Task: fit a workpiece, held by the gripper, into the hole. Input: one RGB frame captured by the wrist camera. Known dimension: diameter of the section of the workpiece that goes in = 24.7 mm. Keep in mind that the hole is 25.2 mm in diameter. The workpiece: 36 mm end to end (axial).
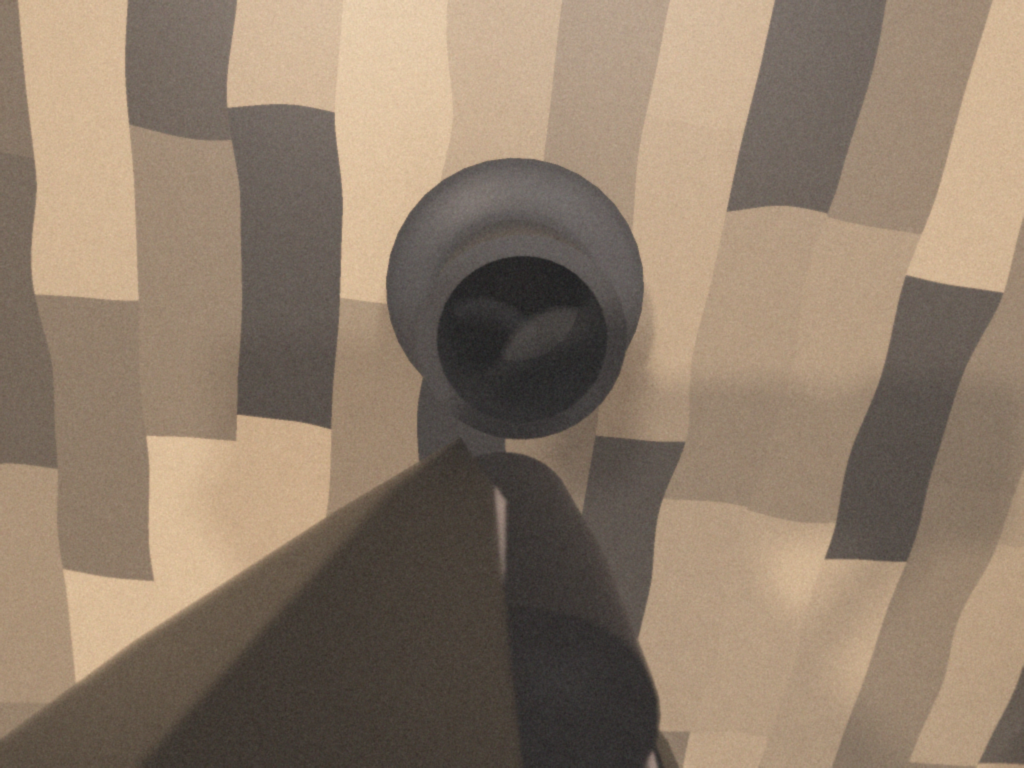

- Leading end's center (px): (502, 515)
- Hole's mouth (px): (522, 342)
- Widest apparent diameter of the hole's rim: 170 px
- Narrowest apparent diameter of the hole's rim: 165 px
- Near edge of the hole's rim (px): (518, 256)
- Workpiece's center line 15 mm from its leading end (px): (505, 582)
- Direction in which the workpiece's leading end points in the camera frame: [-0.04, -0.34, 0.94]
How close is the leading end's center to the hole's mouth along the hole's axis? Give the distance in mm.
Can't tell exactly when looking along the axis: roughly 6 to 17 mm. A look from the side would help.
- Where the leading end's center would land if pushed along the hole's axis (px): (501, 476)
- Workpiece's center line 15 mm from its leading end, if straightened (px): (502, 577)
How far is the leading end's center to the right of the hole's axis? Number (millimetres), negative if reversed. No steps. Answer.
-4
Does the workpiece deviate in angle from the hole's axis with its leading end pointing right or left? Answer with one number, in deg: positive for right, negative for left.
-1.2
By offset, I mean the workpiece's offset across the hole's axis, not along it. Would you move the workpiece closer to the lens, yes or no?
Yes
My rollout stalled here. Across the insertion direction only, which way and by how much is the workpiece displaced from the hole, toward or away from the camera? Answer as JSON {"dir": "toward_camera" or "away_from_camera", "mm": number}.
{"dir": "away_from_camera", "mm": 22}
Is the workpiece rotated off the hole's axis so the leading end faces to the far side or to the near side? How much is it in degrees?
2.6° to the near side
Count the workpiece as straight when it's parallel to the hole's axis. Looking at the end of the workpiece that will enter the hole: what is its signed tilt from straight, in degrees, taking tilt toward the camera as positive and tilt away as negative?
2.6°
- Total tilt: 2.8°
